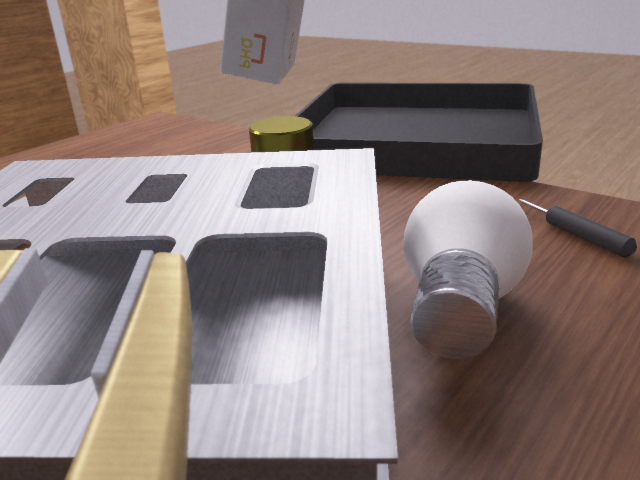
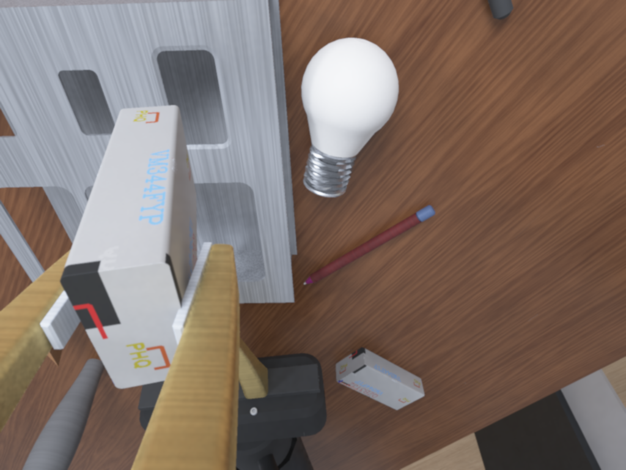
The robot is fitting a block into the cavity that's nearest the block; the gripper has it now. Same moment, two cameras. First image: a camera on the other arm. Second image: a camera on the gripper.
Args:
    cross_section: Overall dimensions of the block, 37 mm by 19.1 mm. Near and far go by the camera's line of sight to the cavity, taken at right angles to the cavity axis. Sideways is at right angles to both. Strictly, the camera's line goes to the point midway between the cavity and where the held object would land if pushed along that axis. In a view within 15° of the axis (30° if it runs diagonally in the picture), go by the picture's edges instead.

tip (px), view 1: (260, 67)
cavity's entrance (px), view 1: (279, 183)
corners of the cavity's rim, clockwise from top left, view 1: (256, 165), (314, 164), (306, 205), (238, 207)
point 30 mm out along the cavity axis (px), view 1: (272, 104)
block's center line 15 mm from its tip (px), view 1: (266, 21)
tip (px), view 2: (161, 156)
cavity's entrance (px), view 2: (194, 101)
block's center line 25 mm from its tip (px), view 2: (156, 193)
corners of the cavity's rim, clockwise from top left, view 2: (153, 51), (212, 50), (228, 144), (178, 145)
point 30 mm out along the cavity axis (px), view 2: (175, 131)
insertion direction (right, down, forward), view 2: [0.01, -0.63, 0.77]
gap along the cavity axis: 0.0436 m
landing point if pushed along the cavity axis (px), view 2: (190, 109)
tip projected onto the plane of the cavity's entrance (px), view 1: (271, 187)

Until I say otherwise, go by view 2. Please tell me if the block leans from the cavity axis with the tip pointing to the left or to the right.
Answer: left

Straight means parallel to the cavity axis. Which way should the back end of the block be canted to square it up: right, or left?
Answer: It should be canted left.

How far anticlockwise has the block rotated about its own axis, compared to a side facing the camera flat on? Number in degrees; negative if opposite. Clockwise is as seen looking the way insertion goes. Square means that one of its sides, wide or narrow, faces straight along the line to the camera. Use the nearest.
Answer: +18

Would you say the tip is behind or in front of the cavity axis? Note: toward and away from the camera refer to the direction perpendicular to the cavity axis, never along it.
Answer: behind

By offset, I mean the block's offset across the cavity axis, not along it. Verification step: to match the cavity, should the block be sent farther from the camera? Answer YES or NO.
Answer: NO

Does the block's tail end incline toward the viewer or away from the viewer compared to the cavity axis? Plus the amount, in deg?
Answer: 9 degrees toward

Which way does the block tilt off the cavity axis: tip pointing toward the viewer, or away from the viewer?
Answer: away

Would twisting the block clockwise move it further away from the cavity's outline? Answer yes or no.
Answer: Yes

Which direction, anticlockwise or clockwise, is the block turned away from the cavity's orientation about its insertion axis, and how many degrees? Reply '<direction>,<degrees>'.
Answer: clockwise,2
